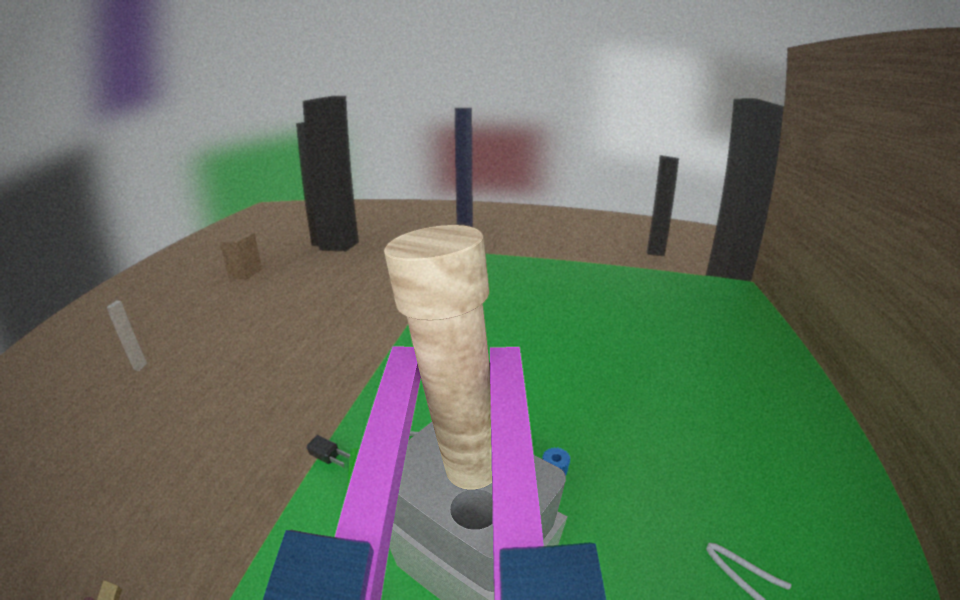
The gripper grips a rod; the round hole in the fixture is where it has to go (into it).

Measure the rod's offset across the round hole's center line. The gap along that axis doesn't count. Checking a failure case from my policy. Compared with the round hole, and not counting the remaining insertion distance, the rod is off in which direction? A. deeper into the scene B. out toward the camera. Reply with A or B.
B
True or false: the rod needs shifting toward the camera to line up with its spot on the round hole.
False
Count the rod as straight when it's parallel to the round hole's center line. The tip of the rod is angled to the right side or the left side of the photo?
It is angled to the right side.
